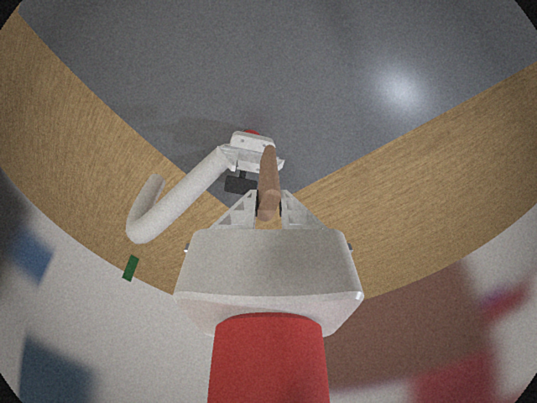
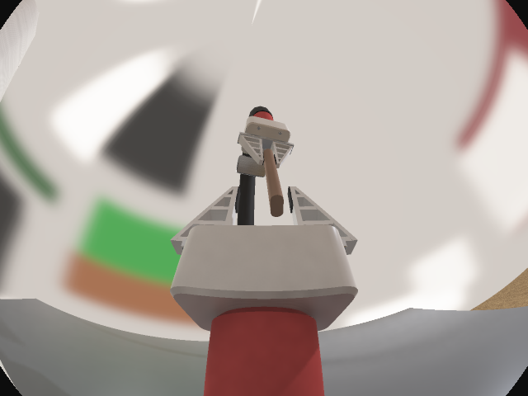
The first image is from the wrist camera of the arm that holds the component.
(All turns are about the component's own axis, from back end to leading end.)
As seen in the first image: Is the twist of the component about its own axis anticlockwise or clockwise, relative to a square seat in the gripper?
clockwise
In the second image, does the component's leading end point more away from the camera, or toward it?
toward
